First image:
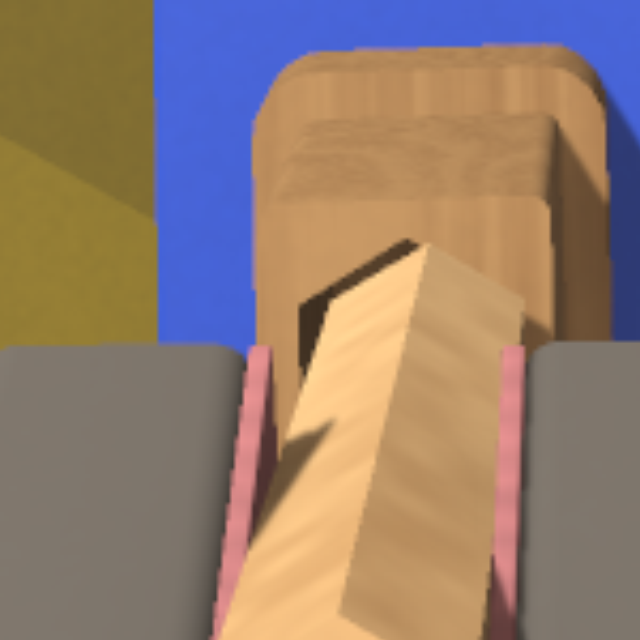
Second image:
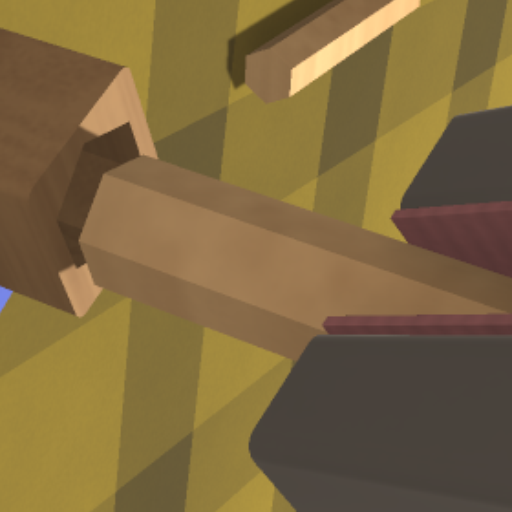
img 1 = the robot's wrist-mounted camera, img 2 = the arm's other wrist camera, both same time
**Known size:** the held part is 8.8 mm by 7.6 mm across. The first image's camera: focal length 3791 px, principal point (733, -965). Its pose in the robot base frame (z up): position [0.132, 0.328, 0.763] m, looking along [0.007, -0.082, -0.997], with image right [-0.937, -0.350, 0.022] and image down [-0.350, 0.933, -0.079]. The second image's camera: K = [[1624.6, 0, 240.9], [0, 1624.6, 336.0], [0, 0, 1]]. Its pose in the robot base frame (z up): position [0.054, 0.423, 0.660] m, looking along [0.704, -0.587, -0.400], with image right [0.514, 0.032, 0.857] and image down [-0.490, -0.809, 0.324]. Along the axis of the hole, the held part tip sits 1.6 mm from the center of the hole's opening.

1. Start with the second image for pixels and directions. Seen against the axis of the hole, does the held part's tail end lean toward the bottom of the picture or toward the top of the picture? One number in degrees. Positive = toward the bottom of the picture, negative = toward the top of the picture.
0
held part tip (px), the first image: (427, 357)
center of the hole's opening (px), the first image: (408, 365)
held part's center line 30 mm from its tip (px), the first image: (371, 613)
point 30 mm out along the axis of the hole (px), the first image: (348, 620)
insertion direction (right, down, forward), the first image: [-0.02, 0.08, 1.00]
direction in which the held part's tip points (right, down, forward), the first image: [-0.02, 0.08, 1.00]
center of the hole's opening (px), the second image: (102, 195)
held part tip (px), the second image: (118, 219)
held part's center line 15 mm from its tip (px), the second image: (327, 294)
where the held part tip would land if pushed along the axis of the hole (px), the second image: (98, 212)
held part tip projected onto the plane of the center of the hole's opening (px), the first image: (430, 346)
